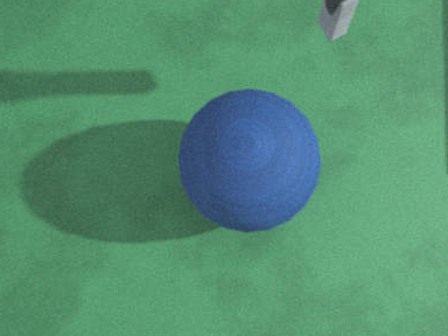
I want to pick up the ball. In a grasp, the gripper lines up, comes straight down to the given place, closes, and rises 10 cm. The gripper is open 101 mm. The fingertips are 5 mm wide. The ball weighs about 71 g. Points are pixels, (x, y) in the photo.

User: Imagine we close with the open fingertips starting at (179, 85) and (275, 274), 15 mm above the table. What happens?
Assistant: It's held firmly, and lifts cleanly.
